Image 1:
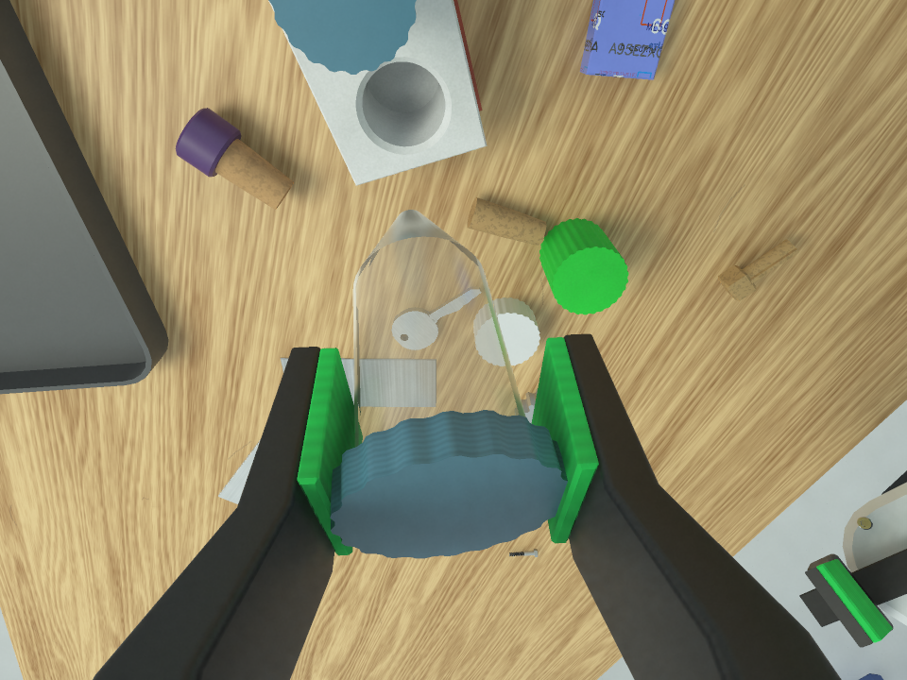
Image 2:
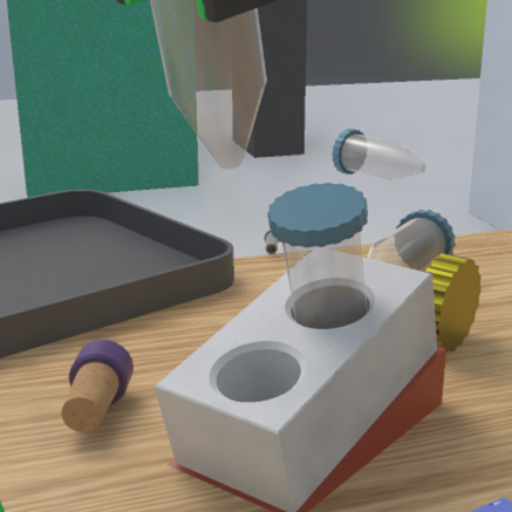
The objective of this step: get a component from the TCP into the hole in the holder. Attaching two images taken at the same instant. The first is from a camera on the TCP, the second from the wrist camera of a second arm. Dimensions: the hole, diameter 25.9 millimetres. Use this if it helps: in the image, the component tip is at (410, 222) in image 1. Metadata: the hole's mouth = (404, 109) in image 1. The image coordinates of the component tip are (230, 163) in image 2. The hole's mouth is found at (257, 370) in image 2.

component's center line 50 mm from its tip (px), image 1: (439, 421)
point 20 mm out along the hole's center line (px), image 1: (405, 138)
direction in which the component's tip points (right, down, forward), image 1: [-0.14, -0.74, 0.66]
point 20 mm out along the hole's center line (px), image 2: (246, 316)
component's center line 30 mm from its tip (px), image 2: (212, 53)
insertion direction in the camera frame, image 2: [0.13, 0.81, 0.57]
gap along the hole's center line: 66.9 mm
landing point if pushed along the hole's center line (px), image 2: (268, 364)
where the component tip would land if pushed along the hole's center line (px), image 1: (403, 95)
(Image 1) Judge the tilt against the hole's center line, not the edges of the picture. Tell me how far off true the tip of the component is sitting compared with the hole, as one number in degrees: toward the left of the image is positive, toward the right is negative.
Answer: 3°
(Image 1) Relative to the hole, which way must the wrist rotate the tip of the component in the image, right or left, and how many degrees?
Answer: Right, 3 degrees
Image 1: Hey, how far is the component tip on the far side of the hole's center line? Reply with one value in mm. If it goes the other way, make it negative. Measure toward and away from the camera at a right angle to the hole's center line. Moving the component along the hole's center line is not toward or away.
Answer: -4.0
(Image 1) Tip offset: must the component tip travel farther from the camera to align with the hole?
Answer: yes
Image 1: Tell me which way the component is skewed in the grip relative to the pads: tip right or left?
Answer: left
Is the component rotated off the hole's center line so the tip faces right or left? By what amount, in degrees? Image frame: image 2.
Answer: left, 1°
